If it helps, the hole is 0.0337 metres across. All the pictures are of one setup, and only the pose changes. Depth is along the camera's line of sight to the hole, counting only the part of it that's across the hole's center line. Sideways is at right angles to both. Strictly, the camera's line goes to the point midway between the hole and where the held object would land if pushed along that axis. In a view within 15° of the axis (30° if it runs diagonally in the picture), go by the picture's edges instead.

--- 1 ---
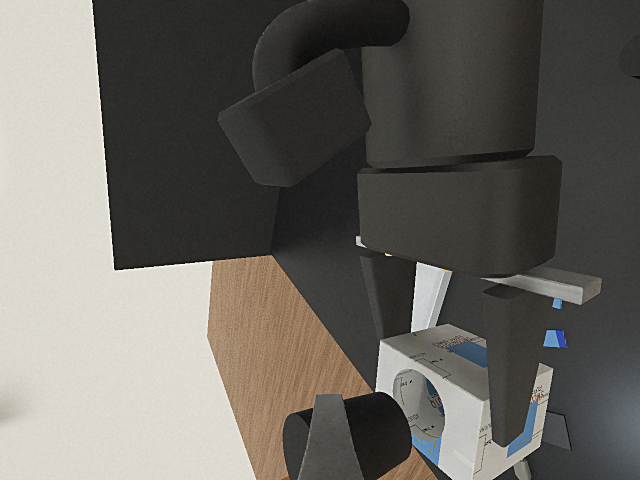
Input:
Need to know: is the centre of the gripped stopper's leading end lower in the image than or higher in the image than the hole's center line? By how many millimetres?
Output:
Lower, 3.8 mm
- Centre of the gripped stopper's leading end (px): (387, 425)
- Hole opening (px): (416, 403)

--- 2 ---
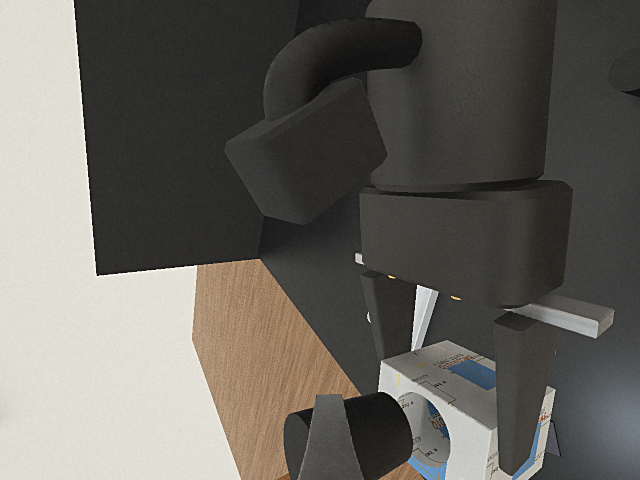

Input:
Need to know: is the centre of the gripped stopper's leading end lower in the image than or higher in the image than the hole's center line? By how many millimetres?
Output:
Higher, 6.4 mm
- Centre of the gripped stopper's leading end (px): (389, 426)
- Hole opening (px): (420, 428)

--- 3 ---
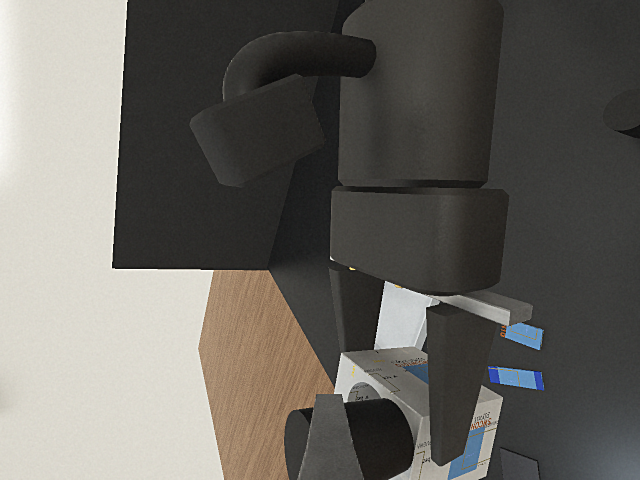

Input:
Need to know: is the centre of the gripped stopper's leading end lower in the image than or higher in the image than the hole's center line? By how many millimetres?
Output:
Lower, 8.9 mm

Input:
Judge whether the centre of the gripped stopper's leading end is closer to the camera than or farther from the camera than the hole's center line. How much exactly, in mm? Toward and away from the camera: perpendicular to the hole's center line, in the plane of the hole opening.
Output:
Closer, 18.7 mm
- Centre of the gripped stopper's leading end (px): (390, 433)
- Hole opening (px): (366, 417)

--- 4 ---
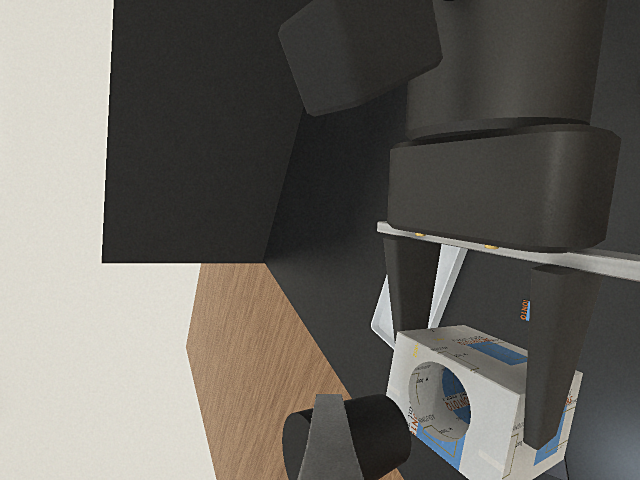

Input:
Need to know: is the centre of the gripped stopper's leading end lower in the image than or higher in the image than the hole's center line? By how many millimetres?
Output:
Lower, 4.8 mm

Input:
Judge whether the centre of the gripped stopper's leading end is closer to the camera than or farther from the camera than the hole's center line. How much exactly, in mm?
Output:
Farther, 19.9 mm
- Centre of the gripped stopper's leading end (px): (386, 428)
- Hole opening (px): (436, 400)

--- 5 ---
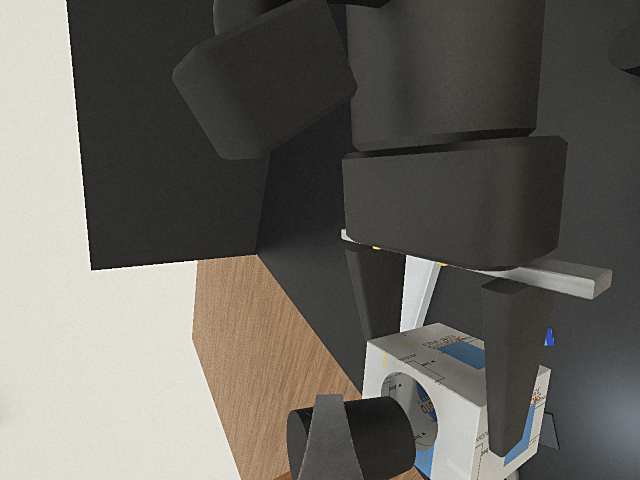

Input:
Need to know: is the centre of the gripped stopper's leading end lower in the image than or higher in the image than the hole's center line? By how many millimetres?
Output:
Lower, 5.7 mm

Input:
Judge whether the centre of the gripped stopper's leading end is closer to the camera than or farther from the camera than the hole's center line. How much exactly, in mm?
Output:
Farther, 4.8 mm
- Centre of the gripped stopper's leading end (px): (394, 431)
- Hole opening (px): (406, 410)

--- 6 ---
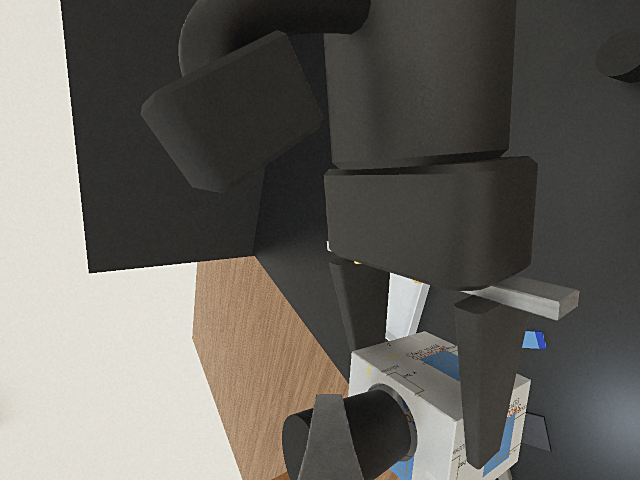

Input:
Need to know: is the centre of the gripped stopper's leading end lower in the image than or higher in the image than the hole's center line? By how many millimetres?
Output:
Lower, 0.2 mm
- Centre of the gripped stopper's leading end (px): (385, 423)
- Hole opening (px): (388, 421)

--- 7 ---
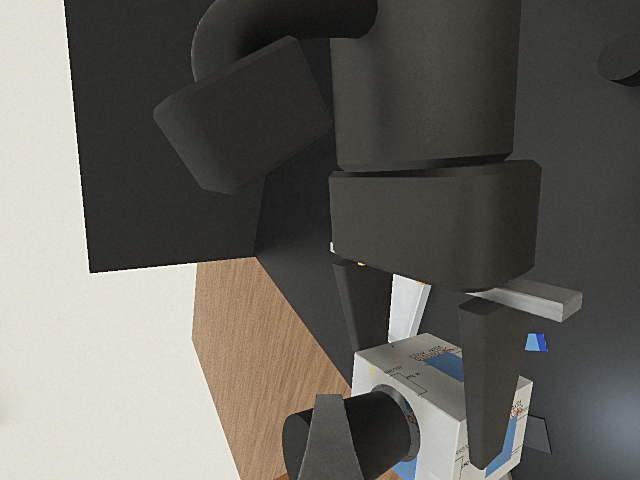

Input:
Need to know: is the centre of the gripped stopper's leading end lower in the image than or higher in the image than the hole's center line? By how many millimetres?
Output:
0.0 mm

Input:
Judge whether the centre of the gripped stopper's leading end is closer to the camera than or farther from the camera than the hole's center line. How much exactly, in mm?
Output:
0.0 mm
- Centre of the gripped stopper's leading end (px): (385, 424)
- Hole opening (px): (391, 421)

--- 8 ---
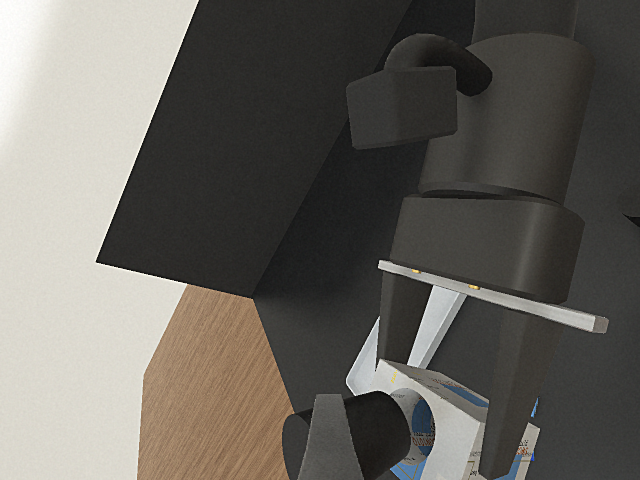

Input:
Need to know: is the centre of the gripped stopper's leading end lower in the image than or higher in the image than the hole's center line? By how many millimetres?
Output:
Lower, 0.6 mm

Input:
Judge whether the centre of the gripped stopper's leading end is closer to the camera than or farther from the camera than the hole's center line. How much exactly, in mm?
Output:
Closer, 2.2 mm
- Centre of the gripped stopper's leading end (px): (385, 424)
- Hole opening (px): (405, 424)
